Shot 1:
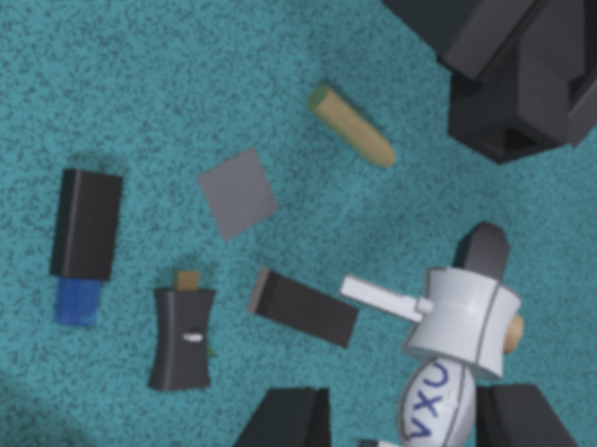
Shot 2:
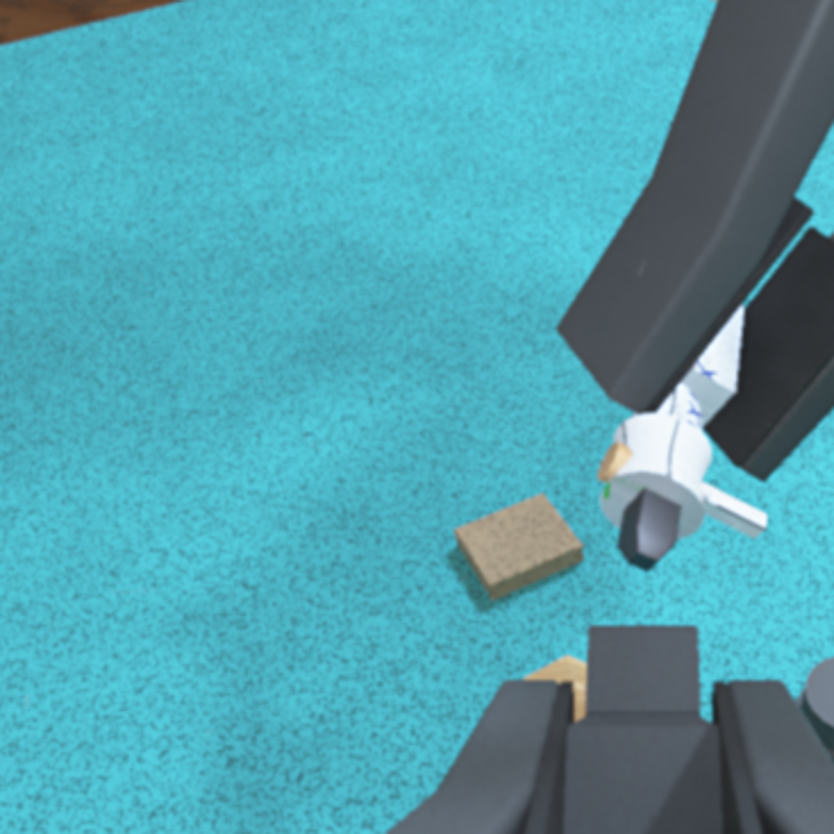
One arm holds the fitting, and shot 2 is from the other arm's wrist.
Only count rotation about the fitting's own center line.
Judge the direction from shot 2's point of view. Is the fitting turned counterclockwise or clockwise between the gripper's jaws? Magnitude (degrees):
18° counterclockwise
